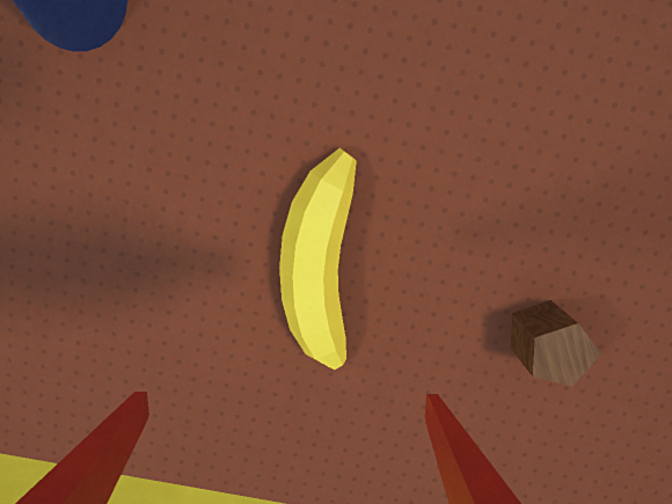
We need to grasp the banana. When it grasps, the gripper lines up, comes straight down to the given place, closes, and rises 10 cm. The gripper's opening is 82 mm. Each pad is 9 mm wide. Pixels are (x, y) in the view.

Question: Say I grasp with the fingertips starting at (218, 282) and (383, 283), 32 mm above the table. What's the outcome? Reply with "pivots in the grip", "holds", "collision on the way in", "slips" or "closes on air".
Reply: closes on air
